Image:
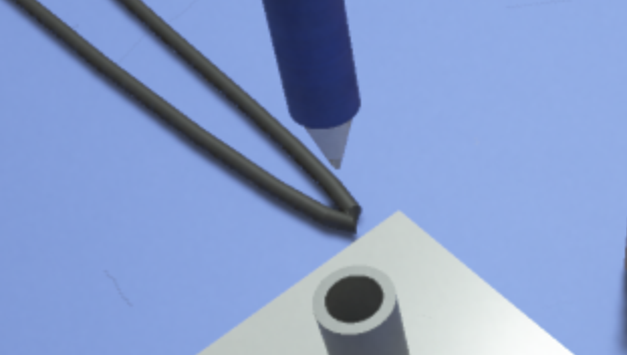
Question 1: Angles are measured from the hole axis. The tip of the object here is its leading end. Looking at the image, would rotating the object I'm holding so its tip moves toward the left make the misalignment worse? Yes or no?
Yes
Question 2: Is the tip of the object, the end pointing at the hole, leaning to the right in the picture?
No
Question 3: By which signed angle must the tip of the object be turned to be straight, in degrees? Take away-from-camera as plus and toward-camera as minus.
+2.6°
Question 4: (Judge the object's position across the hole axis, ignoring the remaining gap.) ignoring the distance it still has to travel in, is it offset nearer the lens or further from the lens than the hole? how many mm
nearer the lens, 1 mm
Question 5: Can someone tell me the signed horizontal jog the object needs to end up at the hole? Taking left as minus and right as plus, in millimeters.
-3 mm
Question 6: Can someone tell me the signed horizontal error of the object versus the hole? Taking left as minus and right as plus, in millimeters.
+3 mm
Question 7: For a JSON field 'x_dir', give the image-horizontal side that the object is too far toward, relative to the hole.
right
